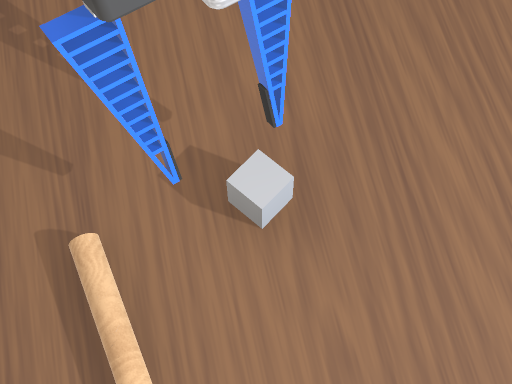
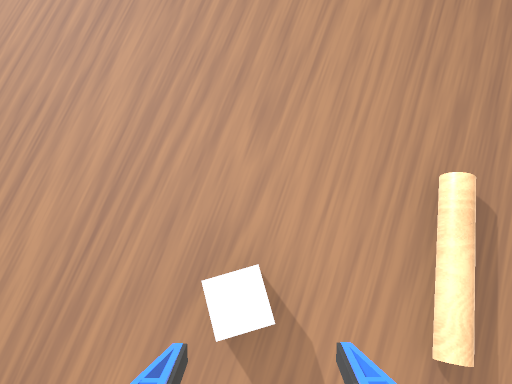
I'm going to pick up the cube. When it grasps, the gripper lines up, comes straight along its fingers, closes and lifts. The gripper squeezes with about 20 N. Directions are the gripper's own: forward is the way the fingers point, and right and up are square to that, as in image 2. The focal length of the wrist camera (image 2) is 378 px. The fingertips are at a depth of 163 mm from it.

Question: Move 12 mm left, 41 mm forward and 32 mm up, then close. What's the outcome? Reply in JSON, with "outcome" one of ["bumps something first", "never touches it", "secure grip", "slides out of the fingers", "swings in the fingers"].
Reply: {"outcome": "slides out of the fingers"}

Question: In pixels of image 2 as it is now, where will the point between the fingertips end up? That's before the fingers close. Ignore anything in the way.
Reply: (238, 255)
